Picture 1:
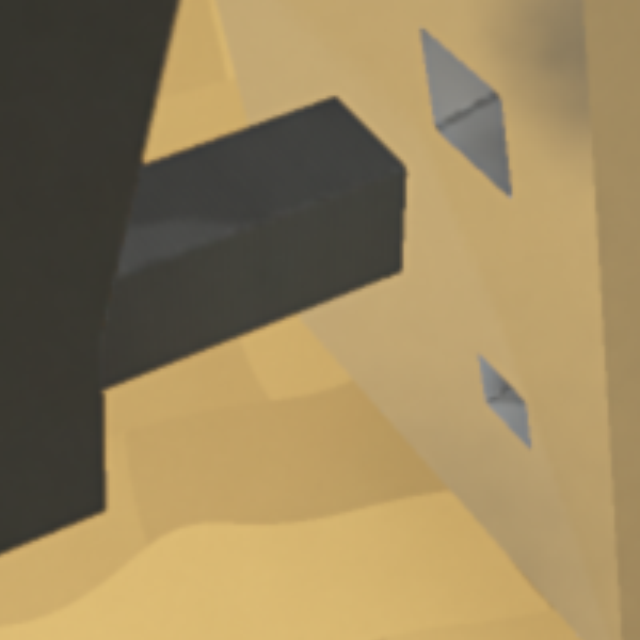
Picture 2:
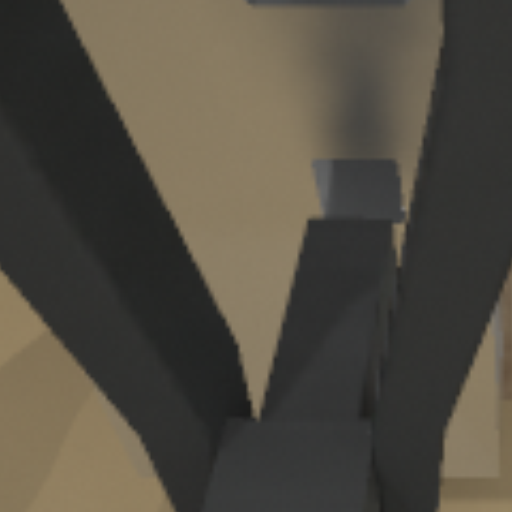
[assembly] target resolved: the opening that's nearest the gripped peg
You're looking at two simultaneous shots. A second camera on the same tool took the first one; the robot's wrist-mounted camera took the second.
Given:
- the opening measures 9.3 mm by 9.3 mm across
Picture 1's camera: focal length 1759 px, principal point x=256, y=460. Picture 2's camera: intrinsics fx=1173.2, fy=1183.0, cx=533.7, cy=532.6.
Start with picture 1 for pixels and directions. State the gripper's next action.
Swing the gripped peg's rear end 8° down in the image and 8° away from the camera, pivoting on its leading end. Shift the gripped peg 0.9 mm up in the image and 1.1 mm toward the camera. Then push it straight in.
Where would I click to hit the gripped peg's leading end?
x=367, y=184
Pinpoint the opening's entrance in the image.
x=466, y=113
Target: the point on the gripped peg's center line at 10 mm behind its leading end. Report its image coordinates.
x=234, y=235
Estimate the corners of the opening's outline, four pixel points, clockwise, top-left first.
x=418, y=23, x=501, y=96, x=513, y=201, x=434, y=129
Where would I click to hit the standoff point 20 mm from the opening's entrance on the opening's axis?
x=208, y=260
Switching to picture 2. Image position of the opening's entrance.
x=359, y=192
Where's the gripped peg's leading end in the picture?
x=354, y=255
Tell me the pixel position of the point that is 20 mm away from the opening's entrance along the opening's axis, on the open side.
x=345, y=333
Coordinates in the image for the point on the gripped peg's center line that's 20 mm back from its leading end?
x=330, y=377
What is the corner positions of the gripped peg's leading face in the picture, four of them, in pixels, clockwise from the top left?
x=306, y=217, x=392, y=218, x=400, y=290, x=318, y=289
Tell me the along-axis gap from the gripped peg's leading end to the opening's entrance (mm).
7.9 mm
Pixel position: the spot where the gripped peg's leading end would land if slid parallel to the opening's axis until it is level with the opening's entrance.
x=359, y=202
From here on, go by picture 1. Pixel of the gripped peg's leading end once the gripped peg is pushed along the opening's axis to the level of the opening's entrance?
x=466, y=128
